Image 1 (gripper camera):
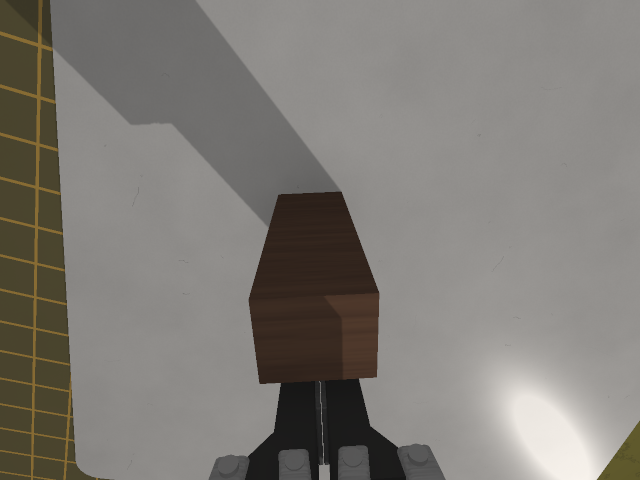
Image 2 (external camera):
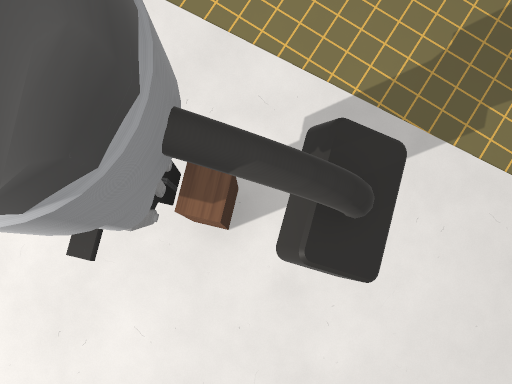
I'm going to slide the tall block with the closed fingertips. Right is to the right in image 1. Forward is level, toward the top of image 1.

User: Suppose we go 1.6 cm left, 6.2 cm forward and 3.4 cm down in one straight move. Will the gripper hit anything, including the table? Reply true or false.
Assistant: true
